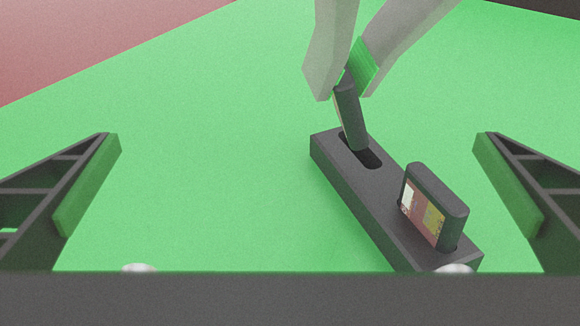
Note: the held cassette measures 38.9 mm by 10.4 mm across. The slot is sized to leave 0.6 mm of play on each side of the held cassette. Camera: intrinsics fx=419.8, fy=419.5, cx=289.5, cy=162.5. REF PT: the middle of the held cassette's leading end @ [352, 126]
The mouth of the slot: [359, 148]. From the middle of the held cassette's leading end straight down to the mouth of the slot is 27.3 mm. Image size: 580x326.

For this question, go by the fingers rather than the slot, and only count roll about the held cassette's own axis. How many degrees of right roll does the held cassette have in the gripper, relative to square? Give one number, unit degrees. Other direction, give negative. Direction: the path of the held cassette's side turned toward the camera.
-15

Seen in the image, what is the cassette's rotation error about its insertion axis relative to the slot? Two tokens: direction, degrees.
clockwise 15

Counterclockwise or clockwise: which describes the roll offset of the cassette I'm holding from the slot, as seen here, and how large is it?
Clockwise, 15°.

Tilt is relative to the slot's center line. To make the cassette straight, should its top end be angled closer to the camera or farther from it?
It should be angled farther from the camera.

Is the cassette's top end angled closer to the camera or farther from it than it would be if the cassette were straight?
It's angled closer to the camera.

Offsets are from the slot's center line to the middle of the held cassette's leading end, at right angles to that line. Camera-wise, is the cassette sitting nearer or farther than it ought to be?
nearer

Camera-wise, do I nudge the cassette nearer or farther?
farther

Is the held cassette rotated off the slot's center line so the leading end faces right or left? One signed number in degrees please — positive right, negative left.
15

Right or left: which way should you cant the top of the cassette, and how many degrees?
Right, 15 degrees

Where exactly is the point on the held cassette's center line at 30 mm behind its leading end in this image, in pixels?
[340, 84]

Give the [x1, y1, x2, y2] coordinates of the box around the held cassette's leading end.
[338, 105, 367, 150]

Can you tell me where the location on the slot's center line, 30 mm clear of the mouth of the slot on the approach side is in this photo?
[364, 107]

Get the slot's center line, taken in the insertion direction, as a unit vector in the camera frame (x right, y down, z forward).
[0.01, 0.75, 0.66]

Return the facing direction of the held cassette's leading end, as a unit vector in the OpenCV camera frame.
[0.29, 0.63, 0.72]

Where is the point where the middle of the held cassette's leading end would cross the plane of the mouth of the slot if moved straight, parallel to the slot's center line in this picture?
[348, 163]
